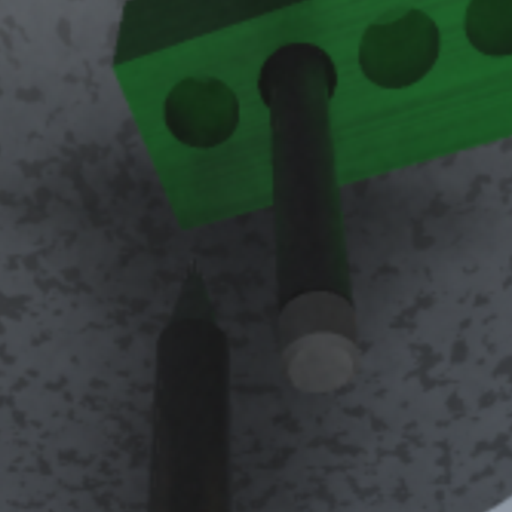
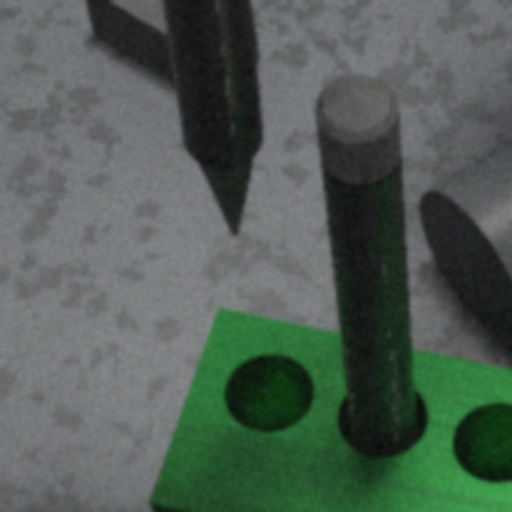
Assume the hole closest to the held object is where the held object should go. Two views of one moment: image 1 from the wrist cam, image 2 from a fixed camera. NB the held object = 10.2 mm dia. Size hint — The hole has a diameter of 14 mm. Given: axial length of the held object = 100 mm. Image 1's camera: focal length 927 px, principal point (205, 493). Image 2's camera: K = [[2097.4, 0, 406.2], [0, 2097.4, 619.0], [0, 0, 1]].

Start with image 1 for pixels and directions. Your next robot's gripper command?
It's lined up and straight, so push it straight in.
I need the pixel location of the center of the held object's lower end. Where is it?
(193, 261)
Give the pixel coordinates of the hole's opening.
(201, 113)
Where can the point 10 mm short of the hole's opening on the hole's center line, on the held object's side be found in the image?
(200, 141)
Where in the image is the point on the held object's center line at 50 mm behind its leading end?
(190, 510)
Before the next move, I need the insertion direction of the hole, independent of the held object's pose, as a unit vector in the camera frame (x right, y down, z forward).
[0.02, -0.77, 0.64]
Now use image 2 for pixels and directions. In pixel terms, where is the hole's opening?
(269, 392)
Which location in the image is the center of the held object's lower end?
(235, 232)
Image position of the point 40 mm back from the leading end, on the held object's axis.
(210, 30)
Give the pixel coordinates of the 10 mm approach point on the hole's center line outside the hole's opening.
(263, 358)
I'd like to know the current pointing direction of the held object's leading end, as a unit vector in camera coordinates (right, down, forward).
[0.00, 0.42, 0.91]
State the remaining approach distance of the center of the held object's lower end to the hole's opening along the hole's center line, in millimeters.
43 mm
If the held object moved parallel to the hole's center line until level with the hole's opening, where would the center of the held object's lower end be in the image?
(265, 397)
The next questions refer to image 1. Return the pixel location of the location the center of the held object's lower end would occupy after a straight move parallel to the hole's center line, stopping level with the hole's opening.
(201, 118)
